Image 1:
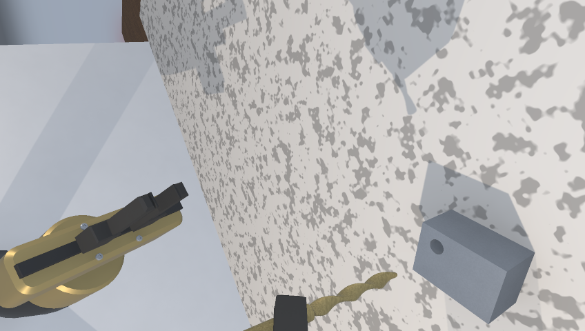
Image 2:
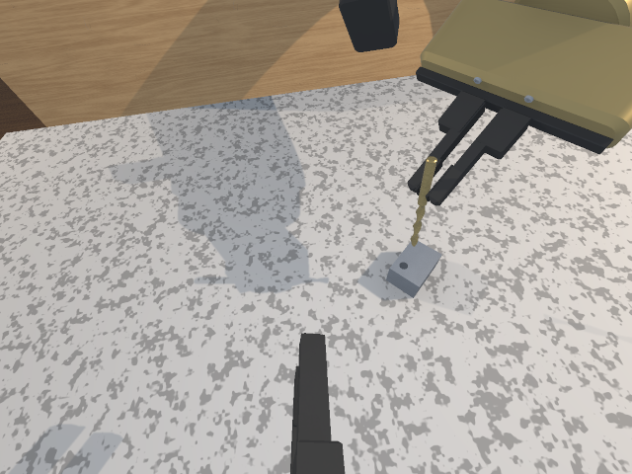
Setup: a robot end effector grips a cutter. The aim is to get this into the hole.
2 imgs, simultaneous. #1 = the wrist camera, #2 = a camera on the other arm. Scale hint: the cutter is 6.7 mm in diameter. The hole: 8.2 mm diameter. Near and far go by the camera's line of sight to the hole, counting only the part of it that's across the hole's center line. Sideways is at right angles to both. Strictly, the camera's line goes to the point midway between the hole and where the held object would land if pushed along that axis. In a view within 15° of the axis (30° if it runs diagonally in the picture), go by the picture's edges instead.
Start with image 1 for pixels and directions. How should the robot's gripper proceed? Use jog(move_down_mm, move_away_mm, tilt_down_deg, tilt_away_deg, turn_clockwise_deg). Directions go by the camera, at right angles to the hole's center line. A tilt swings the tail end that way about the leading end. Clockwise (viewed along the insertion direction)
jog(-2.1, 1.0, 2, 5, 0)
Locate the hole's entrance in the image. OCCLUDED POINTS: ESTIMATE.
[436, 246]
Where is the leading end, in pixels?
[392, 275]
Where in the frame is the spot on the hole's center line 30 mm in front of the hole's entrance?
[397, 266]
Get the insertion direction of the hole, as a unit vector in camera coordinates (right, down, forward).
[0.83, -0.20, 0.52]
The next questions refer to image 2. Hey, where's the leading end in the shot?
[413, 243]
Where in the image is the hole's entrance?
[403, 265]
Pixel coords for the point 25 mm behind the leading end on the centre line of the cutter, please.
[417, 224]
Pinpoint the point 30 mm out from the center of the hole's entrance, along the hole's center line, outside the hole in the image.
[409, 249]
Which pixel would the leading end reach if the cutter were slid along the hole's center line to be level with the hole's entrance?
[405, 264]
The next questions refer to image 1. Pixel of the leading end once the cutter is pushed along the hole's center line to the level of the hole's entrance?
[440, 249]
